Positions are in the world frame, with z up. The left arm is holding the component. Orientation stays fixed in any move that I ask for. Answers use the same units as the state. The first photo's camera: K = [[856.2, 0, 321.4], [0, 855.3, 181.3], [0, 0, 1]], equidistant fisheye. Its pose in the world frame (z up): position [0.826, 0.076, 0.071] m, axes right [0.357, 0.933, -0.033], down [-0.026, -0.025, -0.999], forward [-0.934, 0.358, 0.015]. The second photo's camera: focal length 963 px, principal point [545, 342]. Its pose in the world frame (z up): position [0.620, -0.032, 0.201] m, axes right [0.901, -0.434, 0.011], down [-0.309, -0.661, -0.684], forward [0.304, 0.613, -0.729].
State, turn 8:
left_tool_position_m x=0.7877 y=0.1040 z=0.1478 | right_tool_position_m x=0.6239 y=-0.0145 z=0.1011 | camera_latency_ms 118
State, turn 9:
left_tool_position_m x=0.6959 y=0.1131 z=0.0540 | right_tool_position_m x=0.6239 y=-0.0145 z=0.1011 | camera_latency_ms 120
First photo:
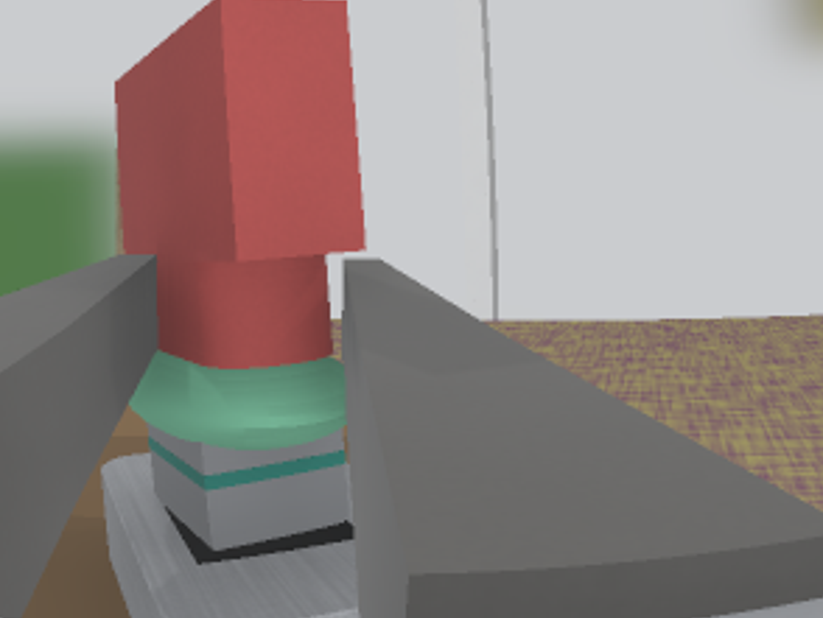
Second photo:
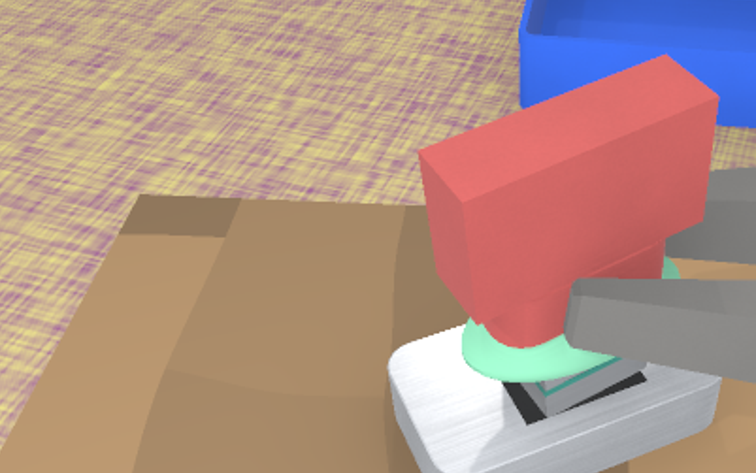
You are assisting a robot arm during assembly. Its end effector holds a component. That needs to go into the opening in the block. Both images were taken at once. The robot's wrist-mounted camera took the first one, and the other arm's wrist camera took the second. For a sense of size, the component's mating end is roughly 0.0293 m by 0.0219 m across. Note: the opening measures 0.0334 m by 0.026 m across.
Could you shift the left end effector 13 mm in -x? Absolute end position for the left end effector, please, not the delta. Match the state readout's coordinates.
x=0.6829 y=0.1131 z=0.0540
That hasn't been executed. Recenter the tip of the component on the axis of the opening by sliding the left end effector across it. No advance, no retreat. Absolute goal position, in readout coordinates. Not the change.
x=0.6943 y=0.1146 z=0.0540
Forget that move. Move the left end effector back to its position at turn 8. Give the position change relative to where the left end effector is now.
x=0.0918 y=-0.0091 z=0.0938
